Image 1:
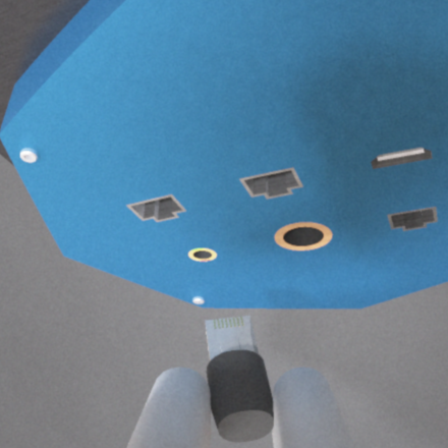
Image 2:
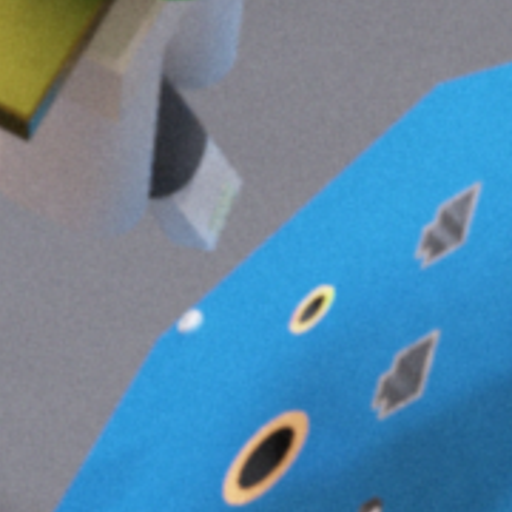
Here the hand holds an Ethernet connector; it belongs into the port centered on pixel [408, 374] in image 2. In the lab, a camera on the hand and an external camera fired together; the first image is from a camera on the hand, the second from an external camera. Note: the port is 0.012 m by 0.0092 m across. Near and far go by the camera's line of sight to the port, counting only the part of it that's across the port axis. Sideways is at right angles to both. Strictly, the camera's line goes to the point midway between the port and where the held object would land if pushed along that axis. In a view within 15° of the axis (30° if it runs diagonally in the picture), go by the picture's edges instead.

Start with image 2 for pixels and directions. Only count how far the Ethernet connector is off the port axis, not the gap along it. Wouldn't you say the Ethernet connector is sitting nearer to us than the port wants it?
No
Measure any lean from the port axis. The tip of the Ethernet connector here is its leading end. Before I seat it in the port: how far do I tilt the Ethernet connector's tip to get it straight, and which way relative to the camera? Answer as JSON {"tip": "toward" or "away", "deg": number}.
{"tip": "toward", "deg": 30}
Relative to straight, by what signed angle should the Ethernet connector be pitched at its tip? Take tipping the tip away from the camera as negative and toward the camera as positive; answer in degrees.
+30°
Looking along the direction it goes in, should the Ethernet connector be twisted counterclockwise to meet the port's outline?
Yes.
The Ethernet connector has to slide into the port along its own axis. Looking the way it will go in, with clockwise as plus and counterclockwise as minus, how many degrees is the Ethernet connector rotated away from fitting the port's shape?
+21°
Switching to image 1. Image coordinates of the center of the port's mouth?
(271, 182)
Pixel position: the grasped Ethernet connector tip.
(228, 326)
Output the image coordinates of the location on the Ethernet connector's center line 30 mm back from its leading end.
(244, 415)
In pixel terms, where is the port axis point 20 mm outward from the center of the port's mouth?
(274, 255)
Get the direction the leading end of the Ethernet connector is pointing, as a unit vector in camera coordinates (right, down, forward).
[-0.13, -0.58, 0.80]
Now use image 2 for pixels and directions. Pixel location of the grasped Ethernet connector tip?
(208, 213)
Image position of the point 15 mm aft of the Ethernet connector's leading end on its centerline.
(166, 158)
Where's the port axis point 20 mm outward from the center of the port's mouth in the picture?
(310, 287)
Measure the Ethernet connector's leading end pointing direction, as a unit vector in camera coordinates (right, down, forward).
[0.39, 0.44, 0.81]
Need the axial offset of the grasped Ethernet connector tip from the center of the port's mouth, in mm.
29 mm
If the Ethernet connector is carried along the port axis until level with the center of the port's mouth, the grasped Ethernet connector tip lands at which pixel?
(348, 338)
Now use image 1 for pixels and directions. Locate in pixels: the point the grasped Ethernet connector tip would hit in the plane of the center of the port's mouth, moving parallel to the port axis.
(229, 229)
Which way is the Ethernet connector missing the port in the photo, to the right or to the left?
It's missing it to the left.
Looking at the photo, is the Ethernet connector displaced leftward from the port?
Yes
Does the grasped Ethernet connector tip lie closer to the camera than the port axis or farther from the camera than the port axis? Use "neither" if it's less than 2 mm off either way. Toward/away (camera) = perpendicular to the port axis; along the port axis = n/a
farther
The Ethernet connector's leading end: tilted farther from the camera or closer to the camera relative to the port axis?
farther
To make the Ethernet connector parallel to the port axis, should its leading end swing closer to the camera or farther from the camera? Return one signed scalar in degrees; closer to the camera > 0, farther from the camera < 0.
+29
